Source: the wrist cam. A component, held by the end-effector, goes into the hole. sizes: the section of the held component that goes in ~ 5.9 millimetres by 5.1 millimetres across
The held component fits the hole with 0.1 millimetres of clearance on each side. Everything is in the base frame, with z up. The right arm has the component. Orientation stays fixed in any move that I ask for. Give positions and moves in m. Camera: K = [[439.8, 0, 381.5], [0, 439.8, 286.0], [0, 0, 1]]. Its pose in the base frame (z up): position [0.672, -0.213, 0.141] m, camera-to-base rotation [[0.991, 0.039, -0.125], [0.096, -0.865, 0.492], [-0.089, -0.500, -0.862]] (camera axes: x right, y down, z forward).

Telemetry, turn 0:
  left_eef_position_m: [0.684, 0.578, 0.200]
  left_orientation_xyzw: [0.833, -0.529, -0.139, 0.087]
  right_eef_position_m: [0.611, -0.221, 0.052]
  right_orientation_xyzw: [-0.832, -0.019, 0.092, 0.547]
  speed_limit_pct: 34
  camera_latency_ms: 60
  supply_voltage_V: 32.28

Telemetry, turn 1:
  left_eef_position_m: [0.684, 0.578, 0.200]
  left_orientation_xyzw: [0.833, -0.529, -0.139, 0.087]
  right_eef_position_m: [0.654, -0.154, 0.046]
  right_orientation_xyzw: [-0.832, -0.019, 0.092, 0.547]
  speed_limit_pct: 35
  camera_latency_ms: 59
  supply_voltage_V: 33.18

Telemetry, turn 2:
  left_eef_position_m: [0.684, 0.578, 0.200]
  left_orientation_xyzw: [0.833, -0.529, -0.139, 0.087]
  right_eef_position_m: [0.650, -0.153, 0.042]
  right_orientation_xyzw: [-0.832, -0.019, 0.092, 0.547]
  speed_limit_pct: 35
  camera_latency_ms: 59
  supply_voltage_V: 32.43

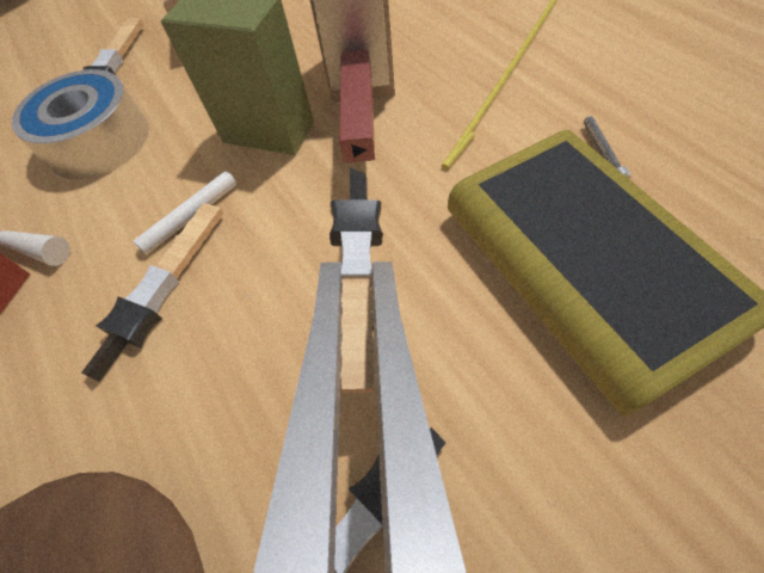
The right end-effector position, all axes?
[0.650, -0.153, 0.042]

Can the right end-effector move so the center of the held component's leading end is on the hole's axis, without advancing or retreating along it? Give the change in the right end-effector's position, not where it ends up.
[0.000, 0.000, -0.003]

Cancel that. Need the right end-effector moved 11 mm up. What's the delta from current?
[0.000, 0.000, 0.011]
